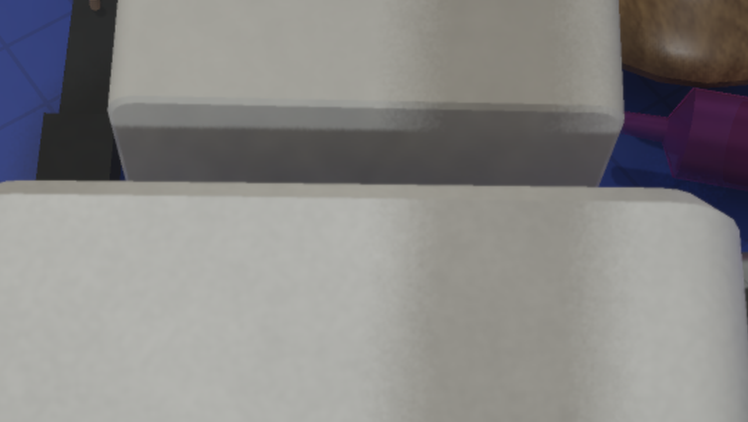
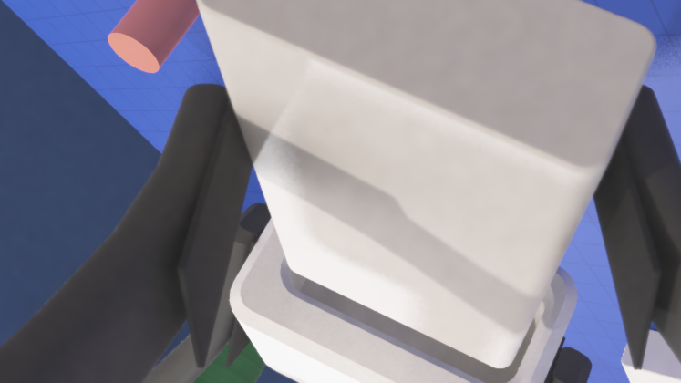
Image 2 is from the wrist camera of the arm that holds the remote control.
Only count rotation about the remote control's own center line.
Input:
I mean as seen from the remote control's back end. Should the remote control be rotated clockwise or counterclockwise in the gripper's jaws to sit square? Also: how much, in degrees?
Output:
Counterclockwise, 25°

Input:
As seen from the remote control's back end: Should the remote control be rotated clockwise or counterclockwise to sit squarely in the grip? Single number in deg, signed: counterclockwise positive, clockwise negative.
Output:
25

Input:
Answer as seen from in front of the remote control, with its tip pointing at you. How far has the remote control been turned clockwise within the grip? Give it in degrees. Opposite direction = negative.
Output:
-25
